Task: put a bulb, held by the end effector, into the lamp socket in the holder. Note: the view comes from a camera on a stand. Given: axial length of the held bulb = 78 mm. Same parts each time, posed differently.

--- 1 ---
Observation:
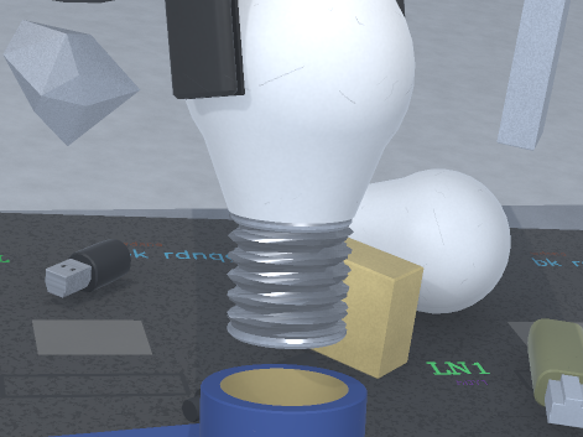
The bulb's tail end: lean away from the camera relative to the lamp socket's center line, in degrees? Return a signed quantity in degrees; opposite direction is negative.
0

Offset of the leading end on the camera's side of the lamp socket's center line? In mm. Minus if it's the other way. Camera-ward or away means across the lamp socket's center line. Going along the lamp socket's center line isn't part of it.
0.0

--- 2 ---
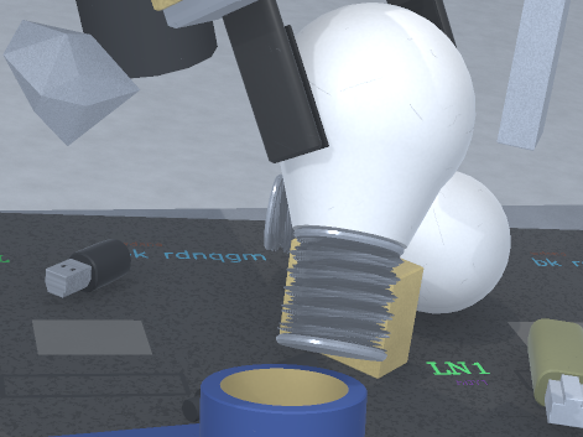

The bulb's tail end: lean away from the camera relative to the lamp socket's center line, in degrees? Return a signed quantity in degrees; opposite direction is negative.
+18

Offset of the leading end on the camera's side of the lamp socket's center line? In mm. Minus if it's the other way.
-14.4

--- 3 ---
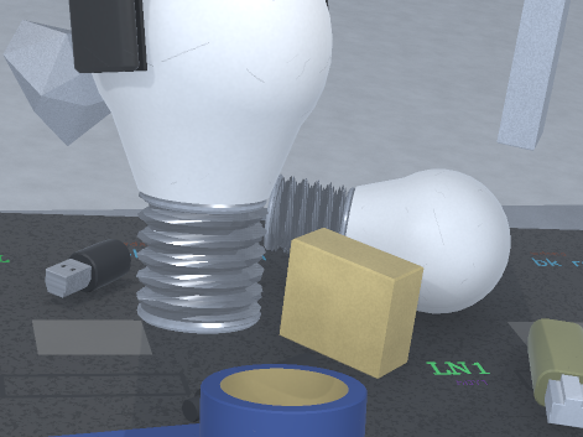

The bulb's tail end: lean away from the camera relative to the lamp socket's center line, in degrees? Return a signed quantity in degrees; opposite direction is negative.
-2

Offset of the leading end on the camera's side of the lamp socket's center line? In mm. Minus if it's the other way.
+5.6

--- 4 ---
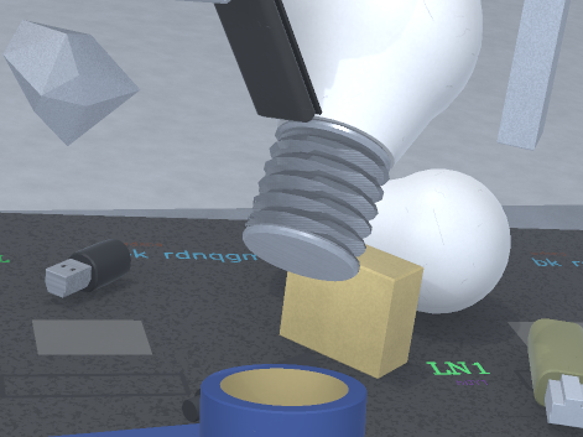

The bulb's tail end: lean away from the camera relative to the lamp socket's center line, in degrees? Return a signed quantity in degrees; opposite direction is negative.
+29

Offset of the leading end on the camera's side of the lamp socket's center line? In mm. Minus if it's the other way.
+1.6

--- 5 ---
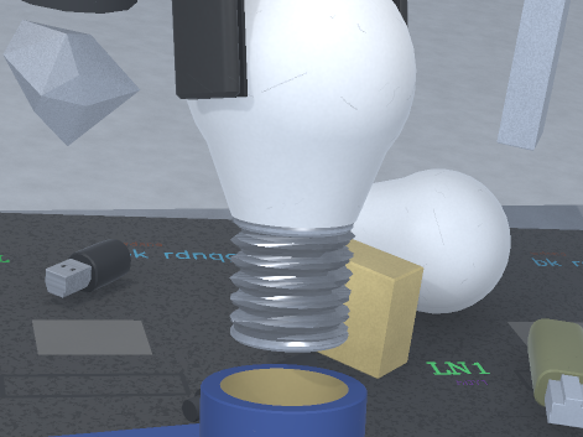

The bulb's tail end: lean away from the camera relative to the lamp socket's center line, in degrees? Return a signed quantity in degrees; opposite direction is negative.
0

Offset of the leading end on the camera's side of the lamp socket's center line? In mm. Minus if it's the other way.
-2.4

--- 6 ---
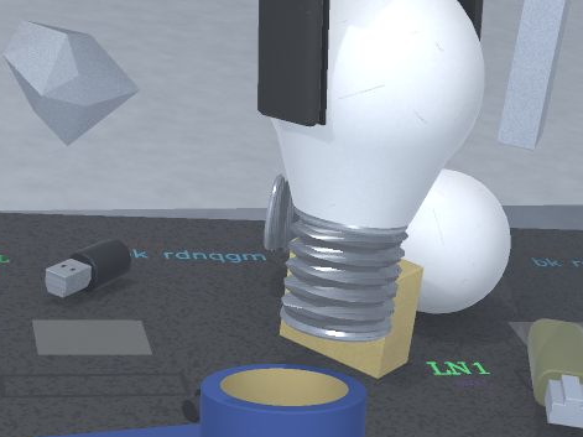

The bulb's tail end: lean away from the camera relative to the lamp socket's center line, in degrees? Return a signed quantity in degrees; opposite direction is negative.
-4

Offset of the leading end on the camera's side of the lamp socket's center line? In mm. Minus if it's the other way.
-17.0
